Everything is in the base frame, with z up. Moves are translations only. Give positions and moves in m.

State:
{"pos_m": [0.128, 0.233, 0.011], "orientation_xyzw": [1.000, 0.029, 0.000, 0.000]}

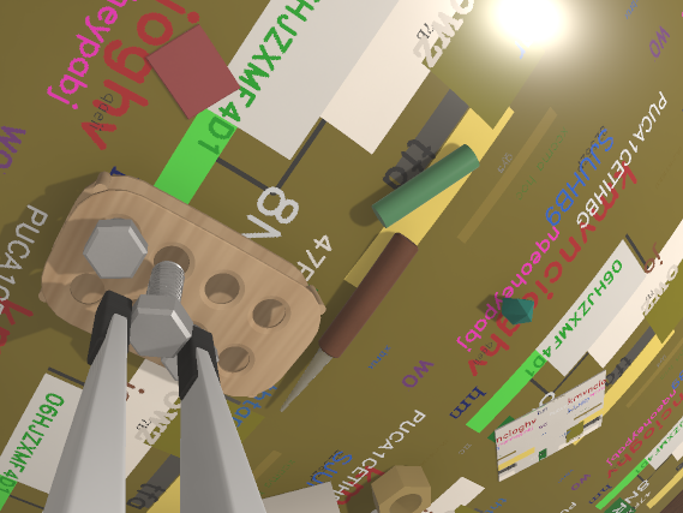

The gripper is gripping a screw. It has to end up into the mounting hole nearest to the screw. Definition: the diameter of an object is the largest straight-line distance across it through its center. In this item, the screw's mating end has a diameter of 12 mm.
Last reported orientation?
[1.000, 0.029, 0.000, 0.000]

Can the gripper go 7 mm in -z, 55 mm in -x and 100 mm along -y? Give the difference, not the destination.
[-0.055, -0.100, -0.007]
